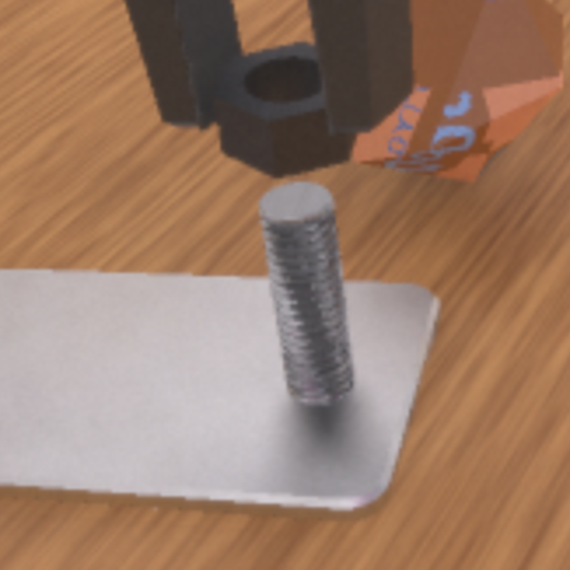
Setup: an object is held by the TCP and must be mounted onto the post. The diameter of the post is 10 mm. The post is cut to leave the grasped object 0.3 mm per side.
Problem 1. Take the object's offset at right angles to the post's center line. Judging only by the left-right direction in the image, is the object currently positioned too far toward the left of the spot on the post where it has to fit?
No
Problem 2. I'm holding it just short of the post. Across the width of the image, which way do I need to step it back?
To the left.
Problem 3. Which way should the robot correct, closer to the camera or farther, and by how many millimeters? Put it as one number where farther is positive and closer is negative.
+1.4 mm
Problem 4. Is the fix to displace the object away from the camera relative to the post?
Yes
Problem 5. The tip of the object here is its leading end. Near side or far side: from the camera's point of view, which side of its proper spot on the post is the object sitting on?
Near side
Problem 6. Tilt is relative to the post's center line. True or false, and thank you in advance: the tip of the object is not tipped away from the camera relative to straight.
False
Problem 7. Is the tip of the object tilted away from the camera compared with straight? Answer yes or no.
yes
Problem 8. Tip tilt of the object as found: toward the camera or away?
As found, the tip is tilted 6° away from the camera.
